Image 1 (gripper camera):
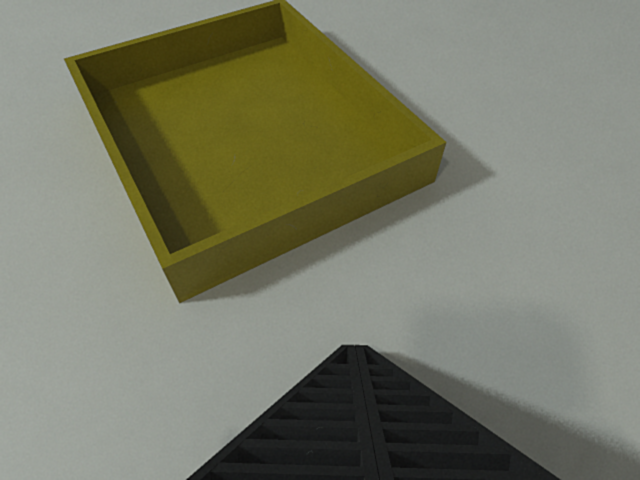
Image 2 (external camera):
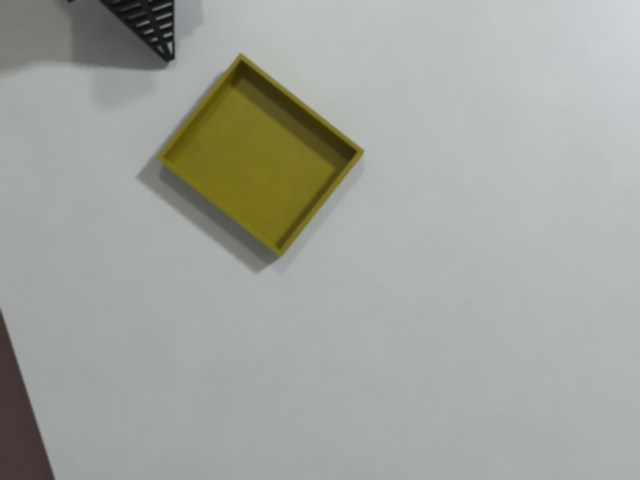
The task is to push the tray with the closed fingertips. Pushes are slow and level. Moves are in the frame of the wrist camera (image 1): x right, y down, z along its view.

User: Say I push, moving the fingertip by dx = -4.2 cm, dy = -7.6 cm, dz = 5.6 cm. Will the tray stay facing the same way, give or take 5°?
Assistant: Yes.

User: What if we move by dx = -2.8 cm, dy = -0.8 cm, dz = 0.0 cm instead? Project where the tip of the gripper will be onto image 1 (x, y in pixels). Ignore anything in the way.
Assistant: (265, 331)
